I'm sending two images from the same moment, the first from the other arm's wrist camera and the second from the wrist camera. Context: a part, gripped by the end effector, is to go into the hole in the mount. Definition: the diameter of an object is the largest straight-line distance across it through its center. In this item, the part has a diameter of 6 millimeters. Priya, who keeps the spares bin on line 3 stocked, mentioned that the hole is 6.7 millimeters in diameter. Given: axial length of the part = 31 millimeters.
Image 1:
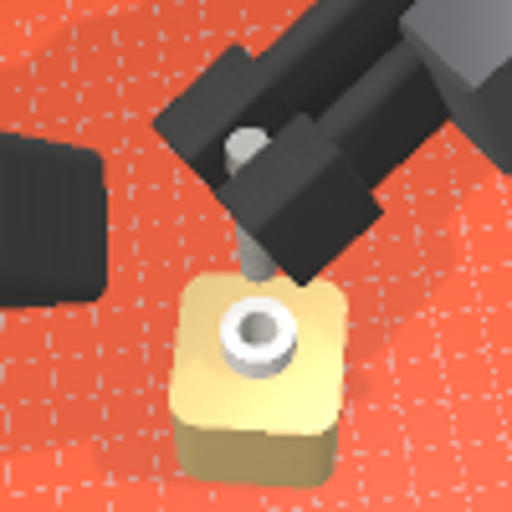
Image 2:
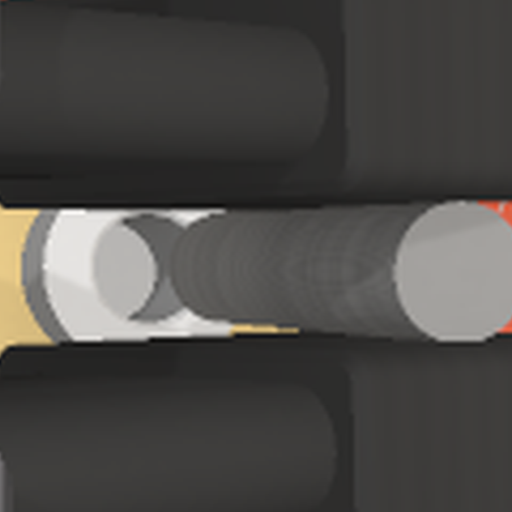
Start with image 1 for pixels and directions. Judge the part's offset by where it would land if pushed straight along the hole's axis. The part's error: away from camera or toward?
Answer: Away from the camera.
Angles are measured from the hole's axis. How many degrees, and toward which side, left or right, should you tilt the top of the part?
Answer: 2 degrees, right
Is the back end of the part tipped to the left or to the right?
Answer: left
